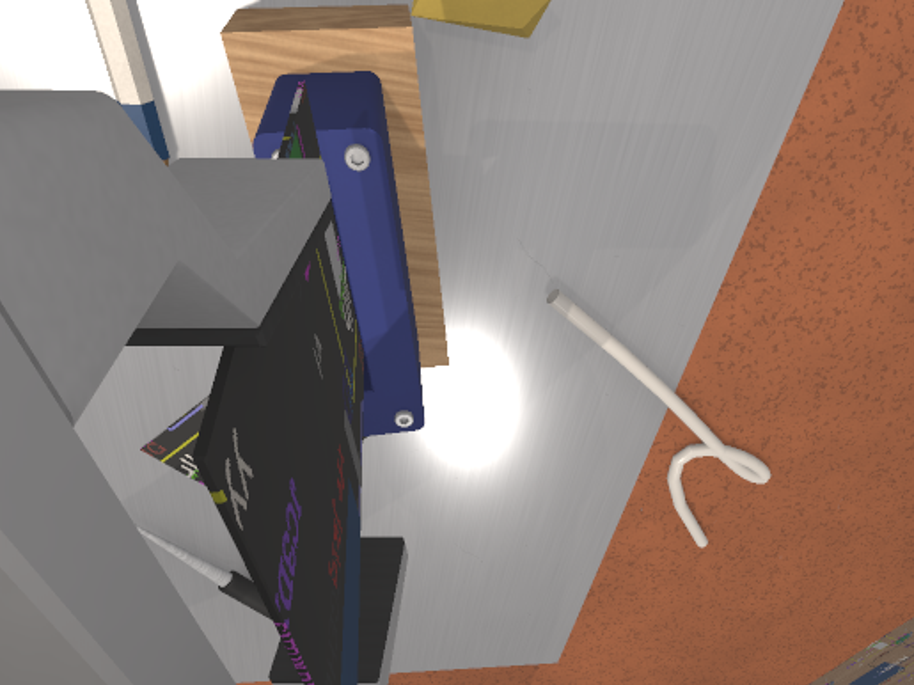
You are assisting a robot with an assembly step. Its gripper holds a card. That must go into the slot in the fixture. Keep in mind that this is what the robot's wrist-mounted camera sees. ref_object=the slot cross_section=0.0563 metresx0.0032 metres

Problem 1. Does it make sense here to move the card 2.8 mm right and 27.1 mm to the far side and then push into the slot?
Yes. It's already straight, so go ahead.
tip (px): (336, 238)
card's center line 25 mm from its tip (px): (329, 311)
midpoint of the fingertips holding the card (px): (321, 408)
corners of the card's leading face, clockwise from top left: (301, 90), (307, 90), (363, 350), (358, 351)
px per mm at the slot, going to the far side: 3.6
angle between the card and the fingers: 10°
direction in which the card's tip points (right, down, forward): [-0.19, -0.67, 0.72]
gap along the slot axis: 23.3 mm
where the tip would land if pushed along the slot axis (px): (341, 188)
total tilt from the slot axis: 0°
